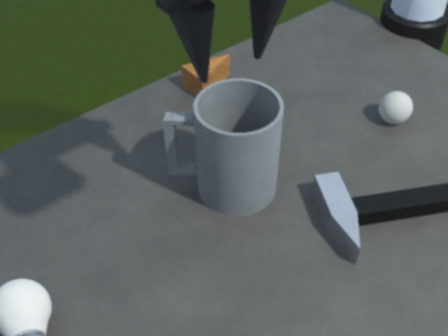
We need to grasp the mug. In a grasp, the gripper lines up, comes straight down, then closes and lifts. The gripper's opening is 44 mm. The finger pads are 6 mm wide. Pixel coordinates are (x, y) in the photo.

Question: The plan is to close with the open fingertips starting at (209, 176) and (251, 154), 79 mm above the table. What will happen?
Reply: A finger hits the mug on the way in.
